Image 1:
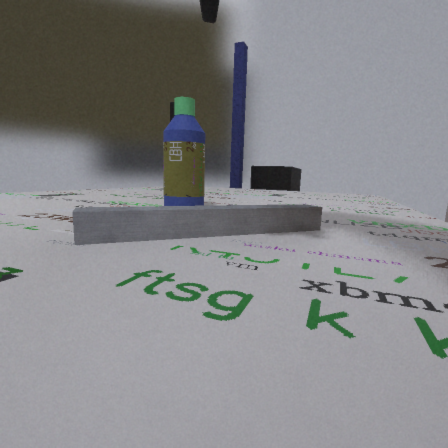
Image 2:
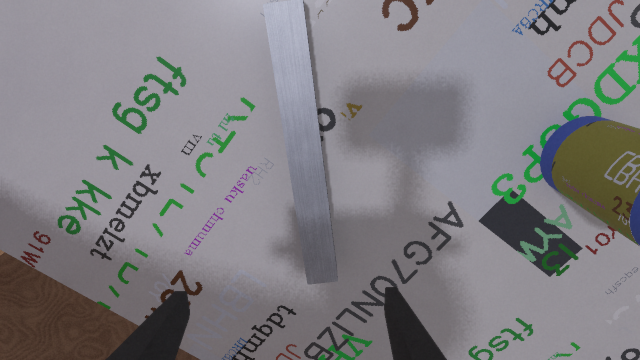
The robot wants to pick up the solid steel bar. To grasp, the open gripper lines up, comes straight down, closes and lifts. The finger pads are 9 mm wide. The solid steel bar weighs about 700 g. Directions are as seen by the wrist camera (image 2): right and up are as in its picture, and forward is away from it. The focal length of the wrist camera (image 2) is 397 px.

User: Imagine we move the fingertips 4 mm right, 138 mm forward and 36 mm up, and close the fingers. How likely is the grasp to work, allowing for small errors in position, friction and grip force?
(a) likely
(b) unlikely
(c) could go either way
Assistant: c
